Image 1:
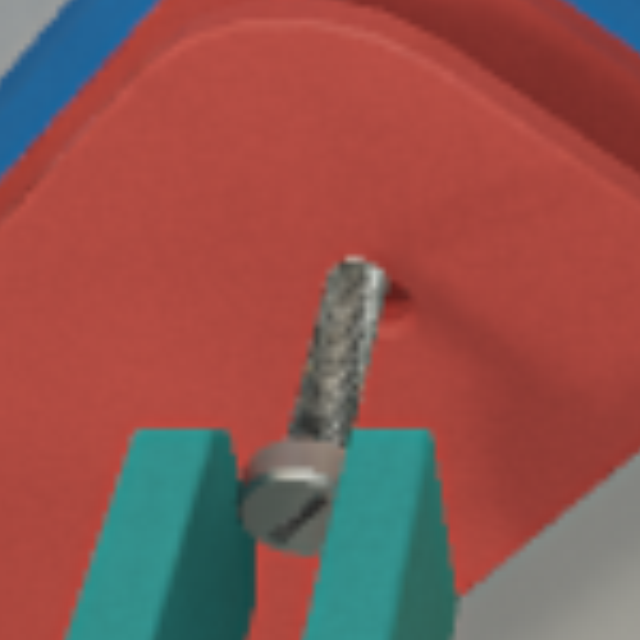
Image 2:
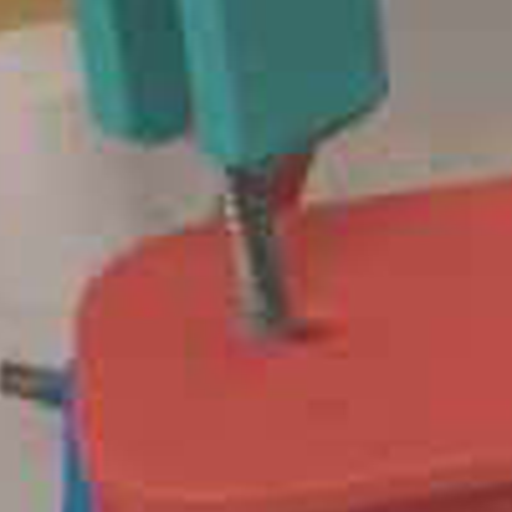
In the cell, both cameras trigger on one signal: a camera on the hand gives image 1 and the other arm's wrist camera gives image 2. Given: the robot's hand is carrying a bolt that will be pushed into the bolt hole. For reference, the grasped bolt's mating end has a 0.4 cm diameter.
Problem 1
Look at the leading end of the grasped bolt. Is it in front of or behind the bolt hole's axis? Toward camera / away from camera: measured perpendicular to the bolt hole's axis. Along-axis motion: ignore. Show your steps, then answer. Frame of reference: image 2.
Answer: Image 2: leading end at [267, 327], bolt hole at [311, 324]
Image 1: leading end at [358, 278], bolt hole at [377, 309]
Let g be the gap along the axis, d the offset away from image 2's camera, and s the offset to the right in image 2
s ≈ -3.5 mm
In image 2 it looks 0.3 mm out along the axis: 0.86 g + 0.51 d + 0.01 s = 0.3
In image 1 it looks -1.8 mm across the axis (right is positive): 0.92 d - 0.38 s = -1.8
Solving: g = 2.4 mm, d = -3.4 mm
Answer: In front
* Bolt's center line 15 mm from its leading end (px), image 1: [313, 462]
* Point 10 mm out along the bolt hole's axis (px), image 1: [340, 420]
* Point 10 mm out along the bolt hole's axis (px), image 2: [297, 218]
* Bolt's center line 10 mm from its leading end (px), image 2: [251, 214]
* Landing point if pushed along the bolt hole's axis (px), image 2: [271, 352]
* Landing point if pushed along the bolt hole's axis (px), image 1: [366, 254]
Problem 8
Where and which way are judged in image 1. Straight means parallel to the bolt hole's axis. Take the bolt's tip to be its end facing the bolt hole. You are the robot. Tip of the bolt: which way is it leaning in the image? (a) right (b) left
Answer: b
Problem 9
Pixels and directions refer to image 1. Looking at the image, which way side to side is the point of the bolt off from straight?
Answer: Left
